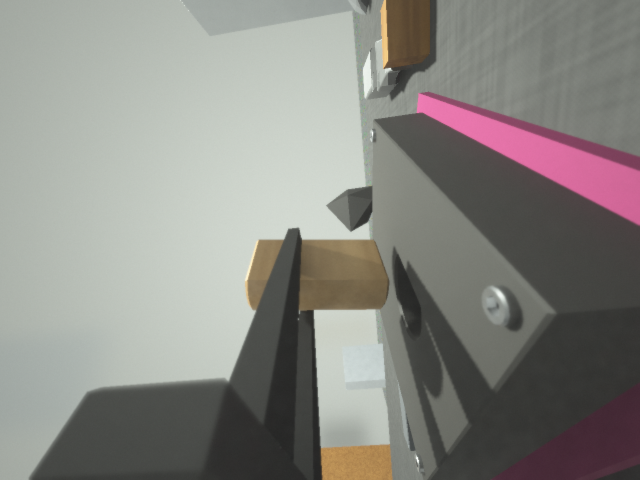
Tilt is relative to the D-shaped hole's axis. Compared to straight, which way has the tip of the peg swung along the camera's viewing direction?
Away from the camera

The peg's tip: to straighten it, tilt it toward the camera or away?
Toward, by 7°.

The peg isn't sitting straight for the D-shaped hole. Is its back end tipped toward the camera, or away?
Toward

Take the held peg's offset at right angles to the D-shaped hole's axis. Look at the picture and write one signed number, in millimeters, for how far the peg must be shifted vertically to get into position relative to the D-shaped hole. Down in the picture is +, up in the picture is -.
+9.2 mm

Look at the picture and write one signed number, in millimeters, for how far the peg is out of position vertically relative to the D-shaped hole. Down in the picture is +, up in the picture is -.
-9.2 mm

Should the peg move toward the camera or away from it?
toward

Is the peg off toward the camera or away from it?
away

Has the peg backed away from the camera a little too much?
Yes

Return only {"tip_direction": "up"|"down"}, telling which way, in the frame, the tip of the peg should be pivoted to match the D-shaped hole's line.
{"tip_direction": "up"}

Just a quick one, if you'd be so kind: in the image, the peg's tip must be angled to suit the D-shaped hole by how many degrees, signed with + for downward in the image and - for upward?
-5°

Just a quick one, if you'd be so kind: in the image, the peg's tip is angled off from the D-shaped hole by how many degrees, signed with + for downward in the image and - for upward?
+5°
